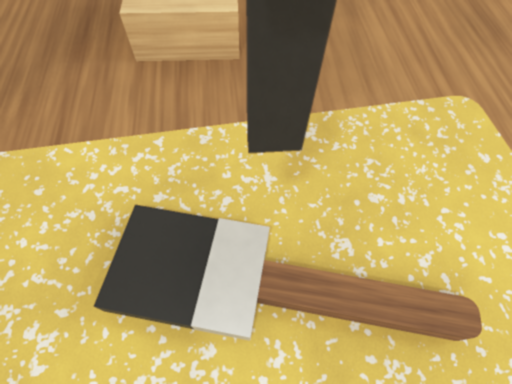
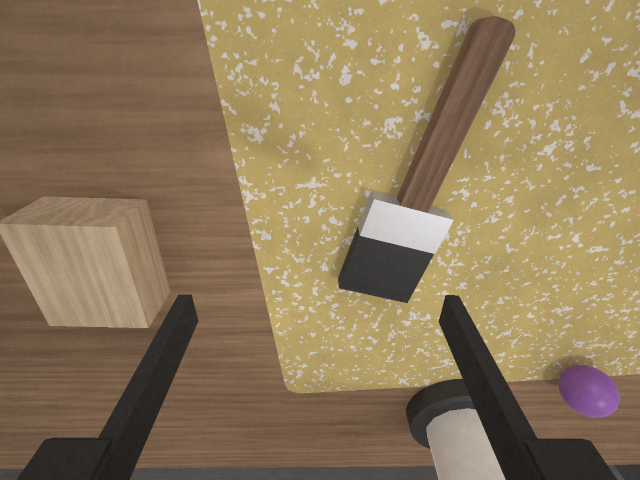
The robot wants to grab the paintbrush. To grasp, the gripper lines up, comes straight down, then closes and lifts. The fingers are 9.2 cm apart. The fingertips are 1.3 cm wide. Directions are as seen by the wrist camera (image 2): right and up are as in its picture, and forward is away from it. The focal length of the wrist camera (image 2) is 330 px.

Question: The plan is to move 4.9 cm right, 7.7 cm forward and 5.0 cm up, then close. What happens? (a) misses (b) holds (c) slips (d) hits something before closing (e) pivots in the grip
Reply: b

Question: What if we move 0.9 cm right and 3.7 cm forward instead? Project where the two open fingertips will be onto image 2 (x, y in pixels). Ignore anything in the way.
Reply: [242, 291] and [431, 292]

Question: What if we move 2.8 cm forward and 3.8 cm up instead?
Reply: [218, 212] and [418, 213]

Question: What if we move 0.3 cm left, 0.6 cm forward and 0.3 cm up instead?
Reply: [194, 297] and [428, 298]

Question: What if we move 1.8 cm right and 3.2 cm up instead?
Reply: [243, 222] and [489, 223]

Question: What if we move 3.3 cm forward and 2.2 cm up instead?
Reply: [221, 245] and [415, 246]

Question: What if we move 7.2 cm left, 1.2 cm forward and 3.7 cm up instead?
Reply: [31, 209] and [255, 210]

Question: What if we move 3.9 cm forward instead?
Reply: [225, 290] and [412, 290]

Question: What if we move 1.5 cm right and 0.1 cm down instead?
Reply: [236, 308] and [482, 309]
